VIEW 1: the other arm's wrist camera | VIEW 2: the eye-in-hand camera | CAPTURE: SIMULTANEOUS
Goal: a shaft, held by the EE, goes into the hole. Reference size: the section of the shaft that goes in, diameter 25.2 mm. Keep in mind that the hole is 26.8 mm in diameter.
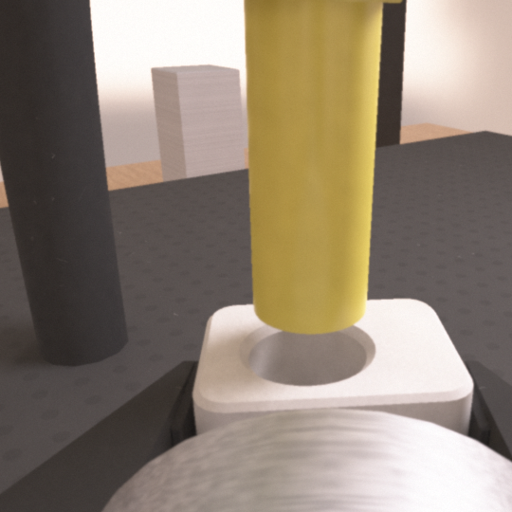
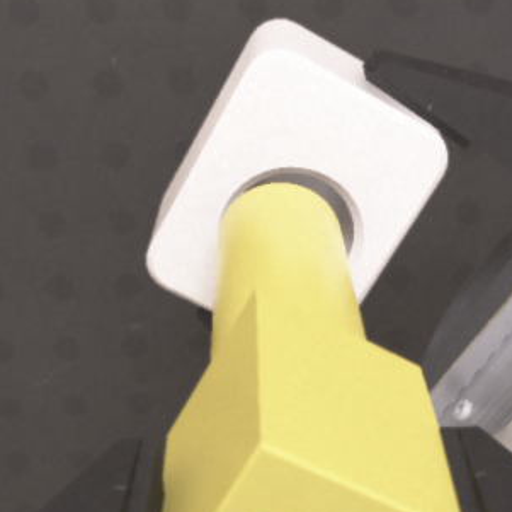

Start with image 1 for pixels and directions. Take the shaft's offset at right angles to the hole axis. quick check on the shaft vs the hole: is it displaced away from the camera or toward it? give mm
away from the camera, 3 mm
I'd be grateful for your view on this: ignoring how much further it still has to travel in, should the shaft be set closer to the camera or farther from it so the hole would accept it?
closer
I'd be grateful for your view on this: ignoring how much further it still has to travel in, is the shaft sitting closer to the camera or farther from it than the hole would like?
farther
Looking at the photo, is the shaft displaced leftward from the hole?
No
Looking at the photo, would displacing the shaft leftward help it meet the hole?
Yes
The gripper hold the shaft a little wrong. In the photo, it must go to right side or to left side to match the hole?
Left side
